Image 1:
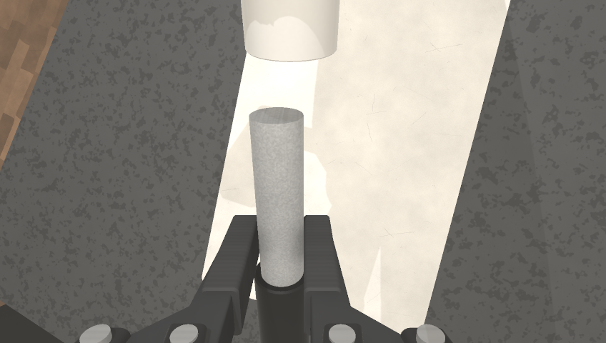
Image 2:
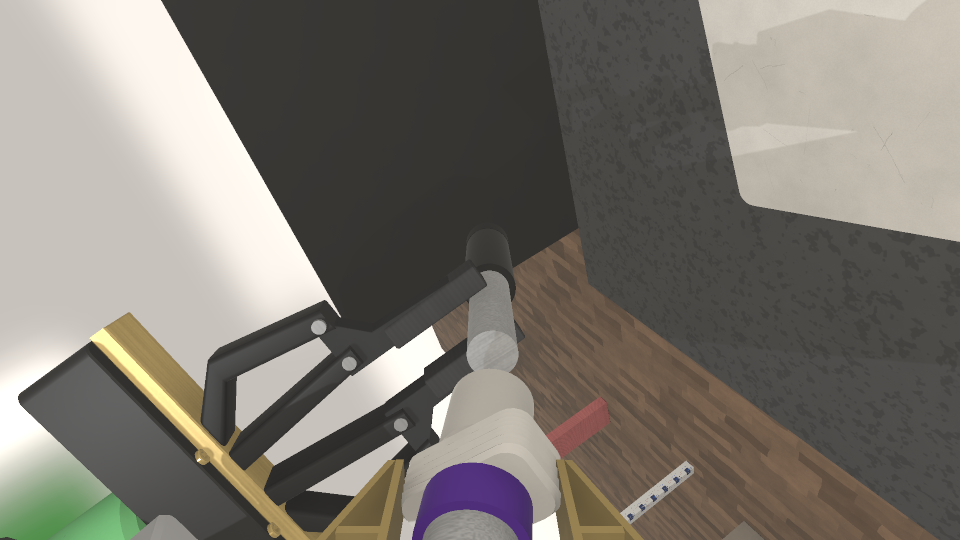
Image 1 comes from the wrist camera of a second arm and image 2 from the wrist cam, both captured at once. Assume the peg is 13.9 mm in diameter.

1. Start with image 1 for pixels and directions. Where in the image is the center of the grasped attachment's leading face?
(291, 48)

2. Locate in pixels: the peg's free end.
(276, 115)

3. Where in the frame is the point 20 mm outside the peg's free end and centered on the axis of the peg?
(273, 30)

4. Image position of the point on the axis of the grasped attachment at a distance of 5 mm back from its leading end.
(291, 24)

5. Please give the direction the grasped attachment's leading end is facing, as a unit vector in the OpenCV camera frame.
[0.00, 0.82, 0.57]

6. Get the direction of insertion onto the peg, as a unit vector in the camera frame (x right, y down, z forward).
[0.00, 0.89, 0.46]

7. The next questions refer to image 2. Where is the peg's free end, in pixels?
(492, 354)

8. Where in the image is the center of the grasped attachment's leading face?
(492, 404)

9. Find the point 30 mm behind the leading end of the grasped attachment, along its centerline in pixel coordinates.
(479, 492)

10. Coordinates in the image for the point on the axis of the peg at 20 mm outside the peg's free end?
(494, 391)

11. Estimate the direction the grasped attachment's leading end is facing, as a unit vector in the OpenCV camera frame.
[0.10, -0.37, 0.92]

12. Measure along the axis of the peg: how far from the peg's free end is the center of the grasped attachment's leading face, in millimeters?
16.4 mm

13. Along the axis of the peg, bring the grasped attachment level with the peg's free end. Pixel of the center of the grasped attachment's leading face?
(490, 372)

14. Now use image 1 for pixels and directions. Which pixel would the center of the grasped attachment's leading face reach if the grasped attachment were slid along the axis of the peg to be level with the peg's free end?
(292, 119)

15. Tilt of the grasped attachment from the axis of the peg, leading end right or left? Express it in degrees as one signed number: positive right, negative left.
0.2

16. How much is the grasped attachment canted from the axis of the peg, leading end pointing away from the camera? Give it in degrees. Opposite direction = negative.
7.4

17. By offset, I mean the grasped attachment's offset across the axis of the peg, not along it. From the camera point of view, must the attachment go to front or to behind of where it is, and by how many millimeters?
To behind, 3.7 mm
